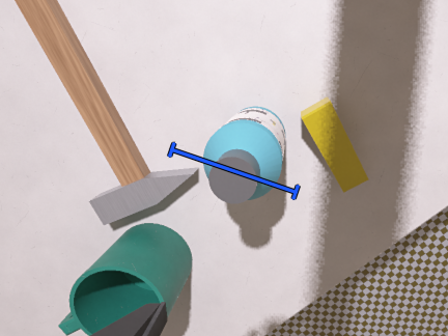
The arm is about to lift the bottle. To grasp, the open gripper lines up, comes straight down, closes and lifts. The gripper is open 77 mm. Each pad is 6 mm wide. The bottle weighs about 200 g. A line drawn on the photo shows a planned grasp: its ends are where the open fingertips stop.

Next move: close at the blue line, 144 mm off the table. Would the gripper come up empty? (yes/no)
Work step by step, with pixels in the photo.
Open fingertips: (171, 149) and (295, 192)
Way in: clear.
The fingers overlap it by 10 mm from their tips.
Width at the pads: 27 mm
Once gripped, the pads press on it about 5° from head-on.
Weight: about 200 g
Center of mass: (249, 150), 3 mm horizontally from the middle of where it's gripped
The pads can hold that.
Answer: no
